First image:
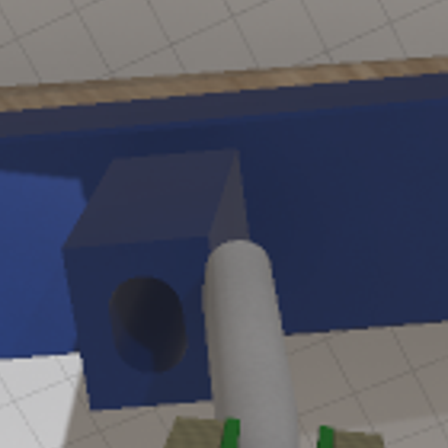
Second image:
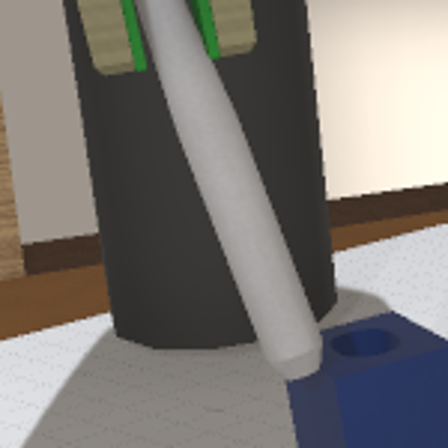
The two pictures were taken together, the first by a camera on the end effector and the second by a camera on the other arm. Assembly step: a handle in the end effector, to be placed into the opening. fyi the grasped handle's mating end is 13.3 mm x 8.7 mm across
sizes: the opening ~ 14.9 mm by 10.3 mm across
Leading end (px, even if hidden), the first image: [234, 269]
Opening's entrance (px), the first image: [148, 325]
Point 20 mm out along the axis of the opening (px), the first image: [125, 386]
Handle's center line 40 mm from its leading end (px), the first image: [257, 432]
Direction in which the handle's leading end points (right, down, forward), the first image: [-0.17, -0.46, 0.87]
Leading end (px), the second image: [302, 371]
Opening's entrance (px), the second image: [365, 342]
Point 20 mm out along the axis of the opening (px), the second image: [346, 225]
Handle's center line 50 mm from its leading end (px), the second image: [182, 61]
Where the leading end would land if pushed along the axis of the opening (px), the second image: [303, 376]
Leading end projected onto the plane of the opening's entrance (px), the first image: [235, 267]
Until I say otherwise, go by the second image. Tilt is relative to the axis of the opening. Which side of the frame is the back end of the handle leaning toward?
Left
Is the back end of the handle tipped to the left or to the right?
left
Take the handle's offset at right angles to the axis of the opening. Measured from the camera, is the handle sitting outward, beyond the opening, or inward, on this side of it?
Inward
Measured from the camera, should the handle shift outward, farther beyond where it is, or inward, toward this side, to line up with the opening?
Outward
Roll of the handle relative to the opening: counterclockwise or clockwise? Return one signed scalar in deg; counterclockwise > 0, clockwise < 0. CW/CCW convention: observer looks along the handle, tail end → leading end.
-13
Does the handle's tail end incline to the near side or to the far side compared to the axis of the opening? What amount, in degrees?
Far side, 5°
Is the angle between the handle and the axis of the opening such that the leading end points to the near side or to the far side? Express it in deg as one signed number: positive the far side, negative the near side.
-5
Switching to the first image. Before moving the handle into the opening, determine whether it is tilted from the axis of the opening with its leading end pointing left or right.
Left
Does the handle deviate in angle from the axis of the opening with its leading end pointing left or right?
Left
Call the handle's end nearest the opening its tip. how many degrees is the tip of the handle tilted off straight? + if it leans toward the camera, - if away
+4°
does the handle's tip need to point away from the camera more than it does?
yes
